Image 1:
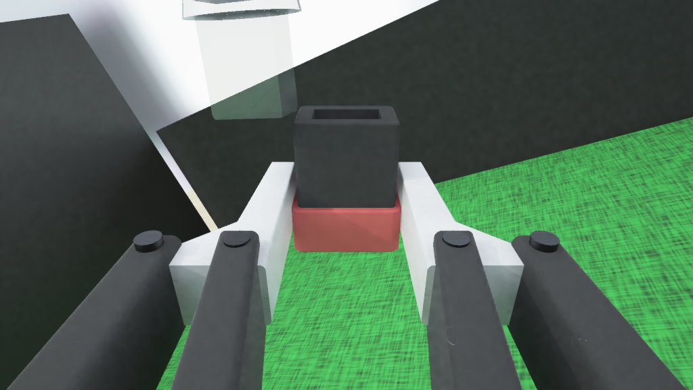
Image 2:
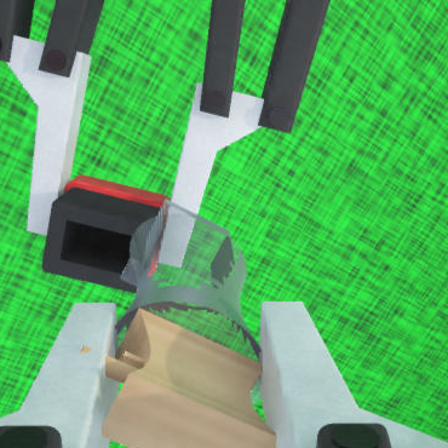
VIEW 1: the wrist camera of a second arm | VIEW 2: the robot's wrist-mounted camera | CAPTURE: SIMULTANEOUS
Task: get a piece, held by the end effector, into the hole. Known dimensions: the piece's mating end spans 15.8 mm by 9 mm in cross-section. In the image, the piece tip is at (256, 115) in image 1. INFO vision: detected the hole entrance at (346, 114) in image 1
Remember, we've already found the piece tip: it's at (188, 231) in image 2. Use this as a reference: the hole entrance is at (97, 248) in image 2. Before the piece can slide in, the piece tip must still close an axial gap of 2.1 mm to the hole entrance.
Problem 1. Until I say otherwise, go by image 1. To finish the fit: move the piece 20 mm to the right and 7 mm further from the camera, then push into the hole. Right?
No. Tilt the piece's tail end 3° to the right and 6° nearer to the camera, pivoting on its leading end. Turn it 14° anticlockwise, as seen from its tail end. Then make that move, and guide it straight in.
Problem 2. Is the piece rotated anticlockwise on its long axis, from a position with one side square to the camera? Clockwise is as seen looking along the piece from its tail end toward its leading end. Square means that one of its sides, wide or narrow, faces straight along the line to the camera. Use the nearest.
No
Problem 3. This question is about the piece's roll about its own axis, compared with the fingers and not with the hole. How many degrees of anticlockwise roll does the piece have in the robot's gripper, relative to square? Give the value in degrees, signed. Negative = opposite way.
-27
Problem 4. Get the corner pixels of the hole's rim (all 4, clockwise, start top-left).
(314, 109), (378, 109), (381, 119), (311, 119)
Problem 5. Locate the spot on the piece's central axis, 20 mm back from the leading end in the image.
(242, 14)
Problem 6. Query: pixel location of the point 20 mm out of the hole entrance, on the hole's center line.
(346, 23)
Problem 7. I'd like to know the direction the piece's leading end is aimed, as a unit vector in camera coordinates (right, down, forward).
[0.07, 0.93, 0.35]
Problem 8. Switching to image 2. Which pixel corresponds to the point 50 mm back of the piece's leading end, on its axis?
(189, 325)
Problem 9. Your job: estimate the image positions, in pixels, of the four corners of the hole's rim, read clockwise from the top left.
(66, 220), (136, 236), (127, 275), (59, 259)
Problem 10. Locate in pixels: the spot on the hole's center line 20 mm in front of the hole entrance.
(81, 270)
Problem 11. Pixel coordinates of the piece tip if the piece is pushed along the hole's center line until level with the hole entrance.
(188, 229)
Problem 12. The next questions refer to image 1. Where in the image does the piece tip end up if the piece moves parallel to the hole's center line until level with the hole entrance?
(257, 124)
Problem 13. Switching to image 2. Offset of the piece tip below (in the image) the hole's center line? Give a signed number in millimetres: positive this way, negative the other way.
-4
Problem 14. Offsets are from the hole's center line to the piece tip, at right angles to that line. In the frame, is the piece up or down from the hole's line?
It's up from the line in the frame.
